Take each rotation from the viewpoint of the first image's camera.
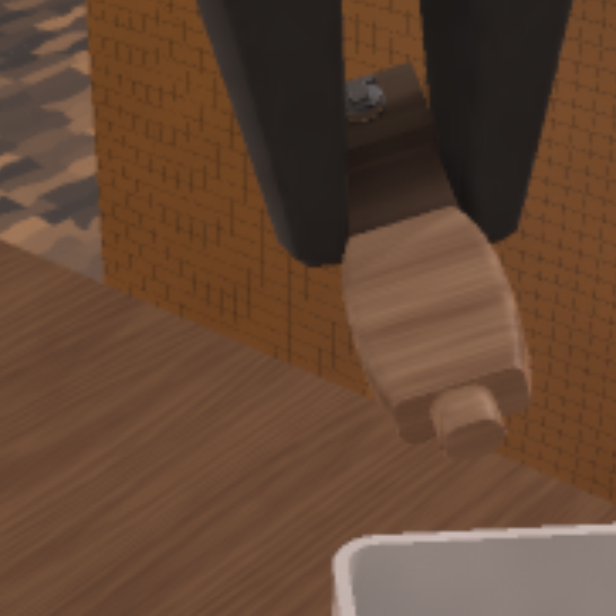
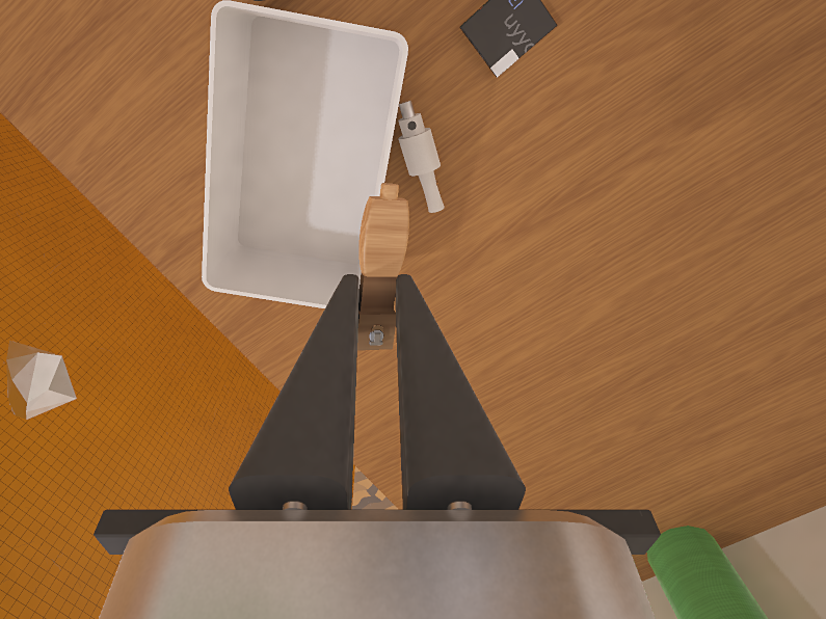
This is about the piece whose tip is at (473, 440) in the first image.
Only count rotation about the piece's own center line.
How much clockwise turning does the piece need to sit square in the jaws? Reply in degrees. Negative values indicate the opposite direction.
16
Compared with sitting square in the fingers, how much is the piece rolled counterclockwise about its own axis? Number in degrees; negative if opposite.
16
